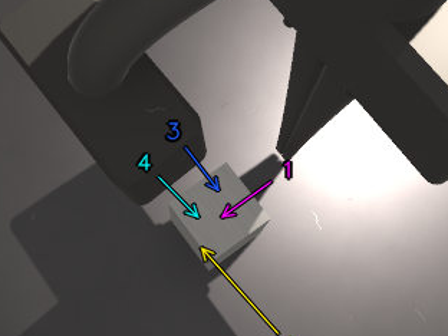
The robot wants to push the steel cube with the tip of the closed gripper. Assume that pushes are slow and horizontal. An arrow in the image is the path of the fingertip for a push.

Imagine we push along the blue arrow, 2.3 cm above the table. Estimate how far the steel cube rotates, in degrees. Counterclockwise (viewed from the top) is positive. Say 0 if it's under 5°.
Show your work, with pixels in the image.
The push goes from (185, 147) to (218, 190).
In the image, it goes mostly down.
The center of mass is at (217, 219).
The push's line passes right of the center of mass.
Pushing down, right of the center of mass, turns it clockwise.
Answer: -15
